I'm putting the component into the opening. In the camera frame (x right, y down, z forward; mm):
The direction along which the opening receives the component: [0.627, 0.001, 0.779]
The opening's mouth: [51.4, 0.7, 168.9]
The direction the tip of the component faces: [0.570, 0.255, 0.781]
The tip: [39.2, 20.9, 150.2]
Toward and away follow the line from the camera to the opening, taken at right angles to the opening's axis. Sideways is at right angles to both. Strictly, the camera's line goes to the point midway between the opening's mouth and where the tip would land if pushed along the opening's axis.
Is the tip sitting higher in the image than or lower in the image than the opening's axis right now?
lower
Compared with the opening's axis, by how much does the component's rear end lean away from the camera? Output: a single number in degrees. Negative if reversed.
-5.1
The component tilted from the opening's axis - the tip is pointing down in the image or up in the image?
down
